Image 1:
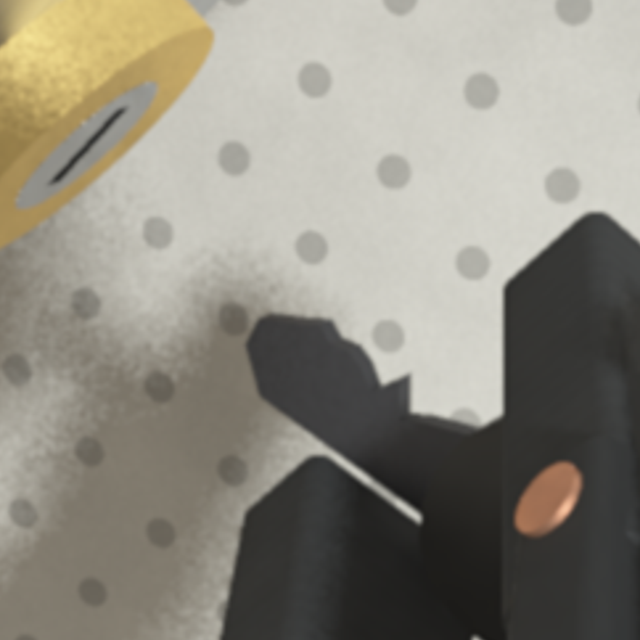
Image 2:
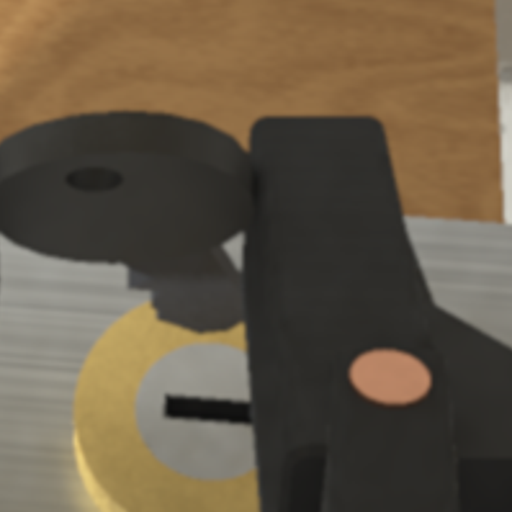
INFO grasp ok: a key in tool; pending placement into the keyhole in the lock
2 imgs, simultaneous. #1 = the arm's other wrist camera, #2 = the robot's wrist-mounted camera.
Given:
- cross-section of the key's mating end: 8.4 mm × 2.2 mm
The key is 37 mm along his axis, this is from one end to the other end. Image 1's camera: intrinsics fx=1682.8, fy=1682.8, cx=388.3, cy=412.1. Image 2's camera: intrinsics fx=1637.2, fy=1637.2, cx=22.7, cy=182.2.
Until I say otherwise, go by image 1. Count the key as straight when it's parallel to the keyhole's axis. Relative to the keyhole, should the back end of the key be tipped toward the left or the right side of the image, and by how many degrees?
Toward the left side, 11 degrees
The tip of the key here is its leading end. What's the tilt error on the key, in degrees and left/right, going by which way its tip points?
11° left
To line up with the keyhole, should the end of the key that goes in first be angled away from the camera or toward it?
toward
